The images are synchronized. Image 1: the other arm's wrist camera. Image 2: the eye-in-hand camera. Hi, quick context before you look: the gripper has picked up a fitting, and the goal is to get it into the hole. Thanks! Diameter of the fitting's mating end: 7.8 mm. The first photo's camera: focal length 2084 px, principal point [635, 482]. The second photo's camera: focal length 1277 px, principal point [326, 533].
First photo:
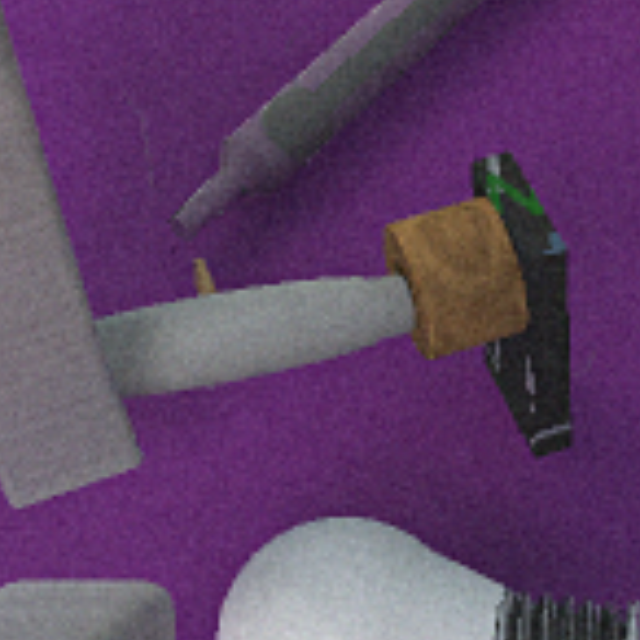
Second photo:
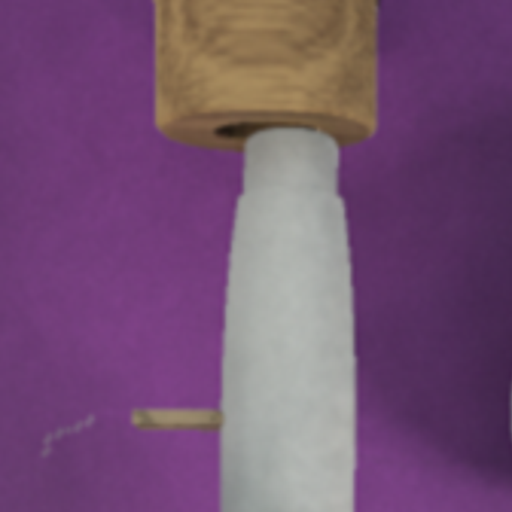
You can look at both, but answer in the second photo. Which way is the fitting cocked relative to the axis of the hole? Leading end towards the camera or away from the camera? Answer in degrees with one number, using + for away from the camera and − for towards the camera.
9
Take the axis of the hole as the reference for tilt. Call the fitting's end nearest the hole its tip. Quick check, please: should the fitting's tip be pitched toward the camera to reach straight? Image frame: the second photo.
Yes
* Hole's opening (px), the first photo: [406, 293]
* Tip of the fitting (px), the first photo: [404, 303]
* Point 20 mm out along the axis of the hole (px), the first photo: [259, 338]
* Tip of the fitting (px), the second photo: [291, 143]
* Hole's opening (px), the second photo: [266, 132]
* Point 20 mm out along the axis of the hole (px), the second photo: [267, 370]
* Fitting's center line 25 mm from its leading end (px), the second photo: [287, 438]
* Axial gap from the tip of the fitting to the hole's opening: 1.0 mm
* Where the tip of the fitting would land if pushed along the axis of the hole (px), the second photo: [291, 131]
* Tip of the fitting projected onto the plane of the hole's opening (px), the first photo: [411, 301]
